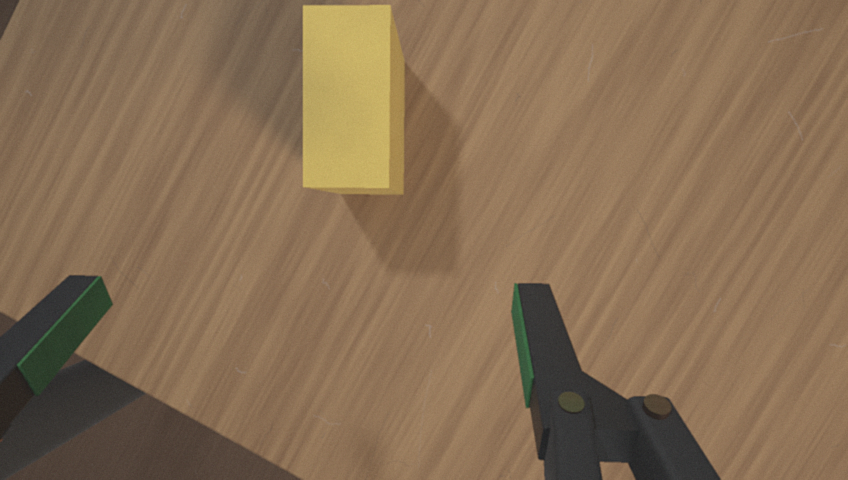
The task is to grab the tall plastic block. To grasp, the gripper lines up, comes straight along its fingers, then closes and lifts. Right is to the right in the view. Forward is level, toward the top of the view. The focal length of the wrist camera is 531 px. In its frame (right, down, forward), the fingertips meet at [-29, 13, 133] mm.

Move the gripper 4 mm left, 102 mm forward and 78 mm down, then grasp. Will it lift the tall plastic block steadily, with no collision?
Yes

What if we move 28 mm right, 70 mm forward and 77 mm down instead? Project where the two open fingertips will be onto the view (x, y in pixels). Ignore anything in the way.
[296, 83] and [560, 85]

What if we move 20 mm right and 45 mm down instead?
[250, 271] and [556, 276]
